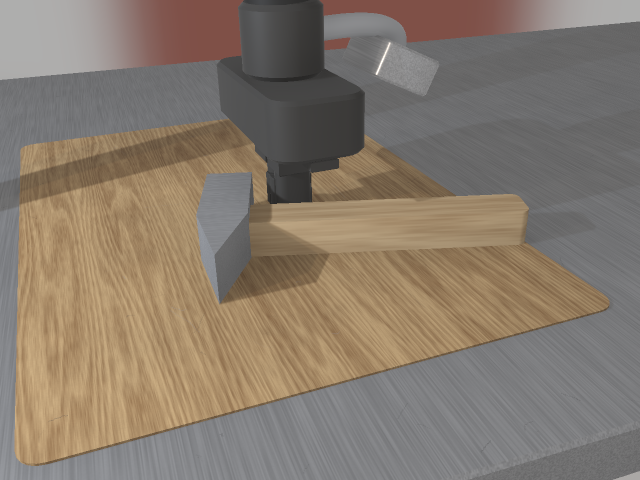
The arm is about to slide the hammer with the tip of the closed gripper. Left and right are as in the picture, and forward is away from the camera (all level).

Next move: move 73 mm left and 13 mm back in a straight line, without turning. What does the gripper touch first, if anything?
The hammer
